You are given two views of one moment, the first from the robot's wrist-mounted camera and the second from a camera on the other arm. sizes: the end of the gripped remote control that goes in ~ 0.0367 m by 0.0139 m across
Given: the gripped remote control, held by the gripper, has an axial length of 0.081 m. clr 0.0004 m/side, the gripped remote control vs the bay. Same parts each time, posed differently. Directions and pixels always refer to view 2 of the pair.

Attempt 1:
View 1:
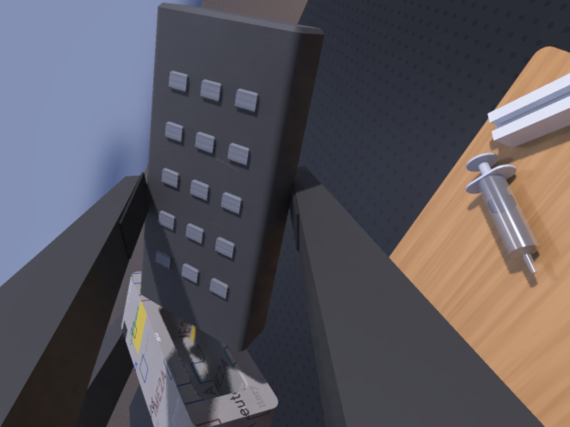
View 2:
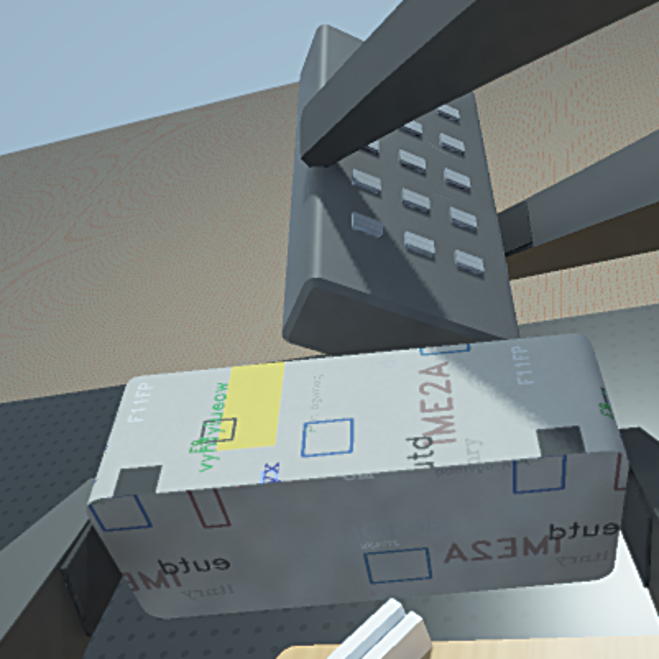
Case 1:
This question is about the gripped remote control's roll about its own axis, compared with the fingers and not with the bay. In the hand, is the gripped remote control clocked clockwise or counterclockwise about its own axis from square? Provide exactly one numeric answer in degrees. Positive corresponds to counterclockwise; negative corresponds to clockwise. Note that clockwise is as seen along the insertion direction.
-31
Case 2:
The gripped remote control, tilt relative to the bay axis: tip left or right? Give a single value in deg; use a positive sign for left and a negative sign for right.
-1
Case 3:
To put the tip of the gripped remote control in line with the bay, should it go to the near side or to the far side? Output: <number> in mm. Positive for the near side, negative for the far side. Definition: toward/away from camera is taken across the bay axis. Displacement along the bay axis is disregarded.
-2.7
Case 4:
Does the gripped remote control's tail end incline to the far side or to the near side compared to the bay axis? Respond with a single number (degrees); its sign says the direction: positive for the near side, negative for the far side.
+7
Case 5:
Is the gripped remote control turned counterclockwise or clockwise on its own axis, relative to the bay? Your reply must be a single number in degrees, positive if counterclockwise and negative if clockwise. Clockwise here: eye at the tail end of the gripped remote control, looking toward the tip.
+31
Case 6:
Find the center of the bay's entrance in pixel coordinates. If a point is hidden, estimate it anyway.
[407, 415]

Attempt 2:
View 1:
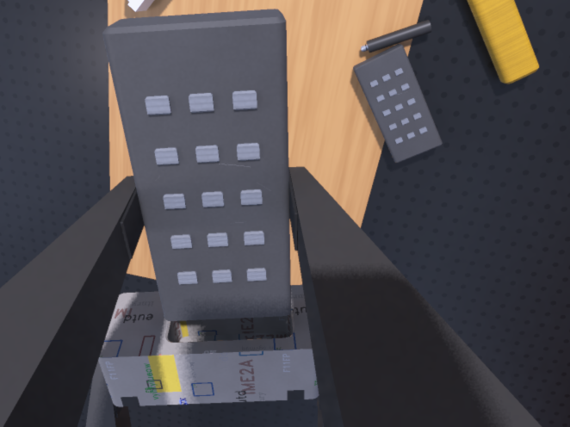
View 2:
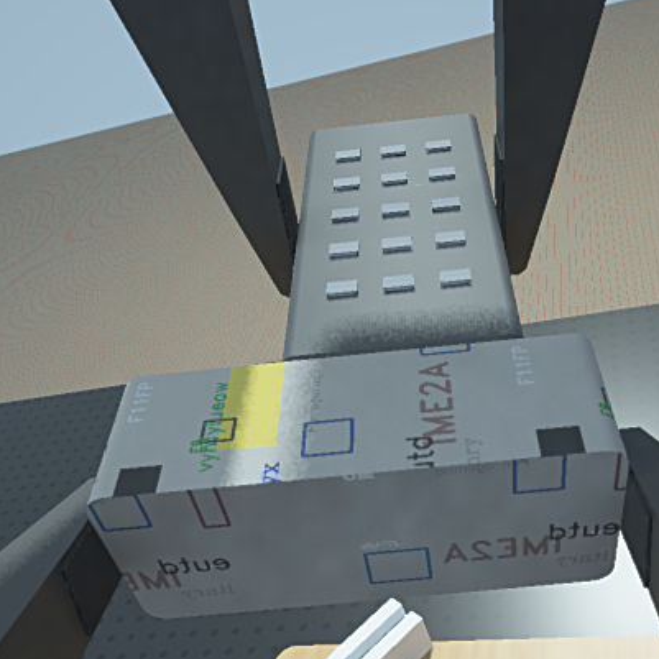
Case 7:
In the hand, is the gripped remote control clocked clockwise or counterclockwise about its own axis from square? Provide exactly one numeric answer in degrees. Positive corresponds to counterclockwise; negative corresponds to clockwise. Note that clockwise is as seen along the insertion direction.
0
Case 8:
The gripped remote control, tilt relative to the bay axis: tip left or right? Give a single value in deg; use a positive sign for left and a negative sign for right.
0
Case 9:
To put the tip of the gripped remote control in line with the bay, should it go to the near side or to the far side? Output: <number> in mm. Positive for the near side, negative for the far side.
0.0
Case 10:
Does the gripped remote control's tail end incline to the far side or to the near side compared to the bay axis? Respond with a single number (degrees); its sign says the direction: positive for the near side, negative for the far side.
0
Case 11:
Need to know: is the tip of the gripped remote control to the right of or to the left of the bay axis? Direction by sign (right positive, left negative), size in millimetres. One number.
0.0
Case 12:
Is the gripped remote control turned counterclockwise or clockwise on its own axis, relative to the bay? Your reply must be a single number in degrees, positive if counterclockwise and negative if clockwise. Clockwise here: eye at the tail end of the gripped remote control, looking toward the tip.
0
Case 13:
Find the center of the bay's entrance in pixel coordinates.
[407, 415]
